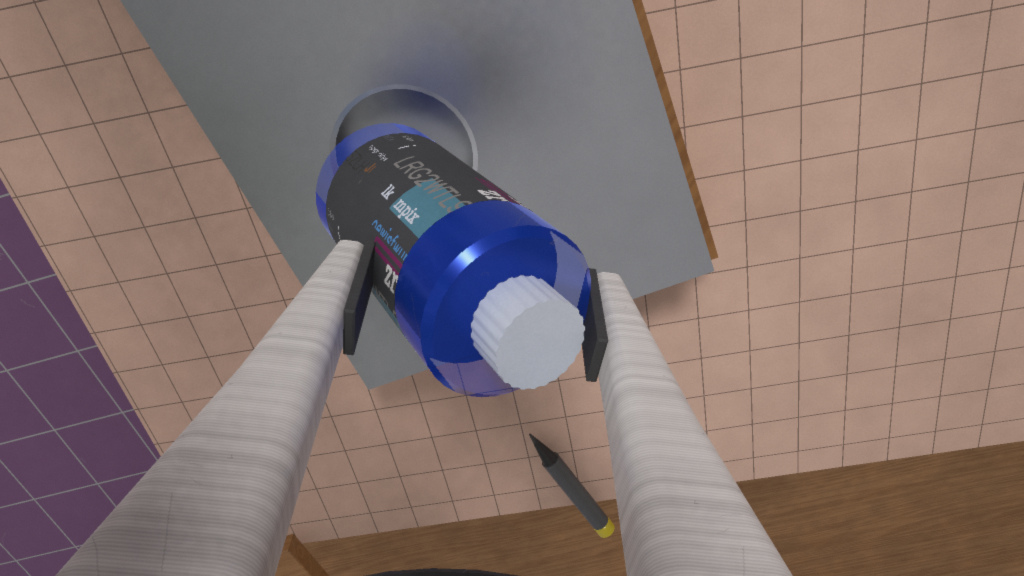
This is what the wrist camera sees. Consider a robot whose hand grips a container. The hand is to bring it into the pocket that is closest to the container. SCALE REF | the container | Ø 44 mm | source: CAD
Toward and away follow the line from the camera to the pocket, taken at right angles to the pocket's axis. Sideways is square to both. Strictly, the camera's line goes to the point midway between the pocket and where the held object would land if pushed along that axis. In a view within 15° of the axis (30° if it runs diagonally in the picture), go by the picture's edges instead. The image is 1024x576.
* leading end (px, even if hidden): [382, 189]
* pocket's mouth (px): [404, 158]
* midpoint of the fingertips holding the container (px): [479, 274]
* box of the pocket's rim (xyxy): [335, 89, 472, 221]
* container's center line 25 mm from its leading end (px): [411, 217]
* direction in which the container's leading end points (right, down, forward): [-0.47, -0.43, 0.77]
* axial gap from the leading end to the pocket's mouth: 46 mm
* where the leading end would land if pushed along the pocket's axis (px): [400, 143]
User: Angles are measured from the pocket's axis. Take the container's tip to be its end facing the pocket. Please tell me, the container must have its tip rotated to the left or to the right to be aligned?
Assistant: To the right.
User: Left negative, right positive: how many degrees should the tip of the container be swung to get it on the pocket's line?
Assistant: 25°
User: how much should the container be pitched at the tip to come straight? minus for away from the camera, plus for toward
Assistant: +12°
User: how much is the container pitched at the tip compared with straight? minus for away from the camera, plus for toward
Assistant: -12°
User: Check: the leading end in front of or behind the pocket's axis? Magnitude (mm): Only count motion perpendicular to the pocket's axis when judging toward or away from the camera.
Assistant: in front, 5 mm
